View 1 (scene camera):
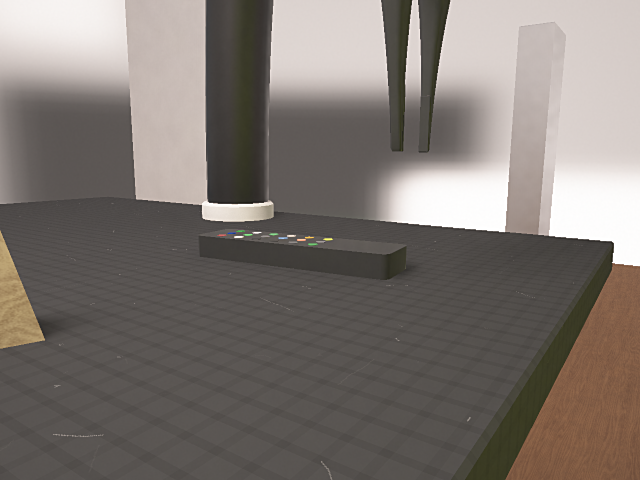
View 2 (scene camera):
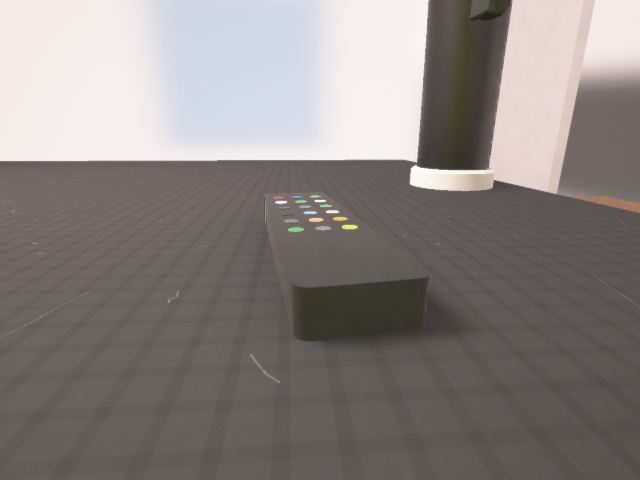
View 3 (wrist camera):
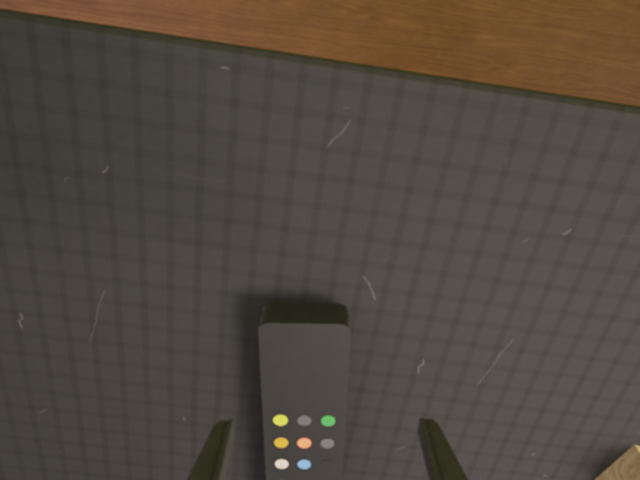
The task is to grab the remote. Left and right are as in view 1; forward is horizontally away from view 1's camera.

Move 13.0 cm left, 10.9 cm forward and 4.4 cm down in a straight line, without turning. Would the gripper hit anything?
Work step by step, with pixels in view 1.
Path of the gripper's tip: (411, 151) to (234, 203)
Height above the table: 8.1 cm to 3.7 cm
Nothing is in the way.
Answer: No
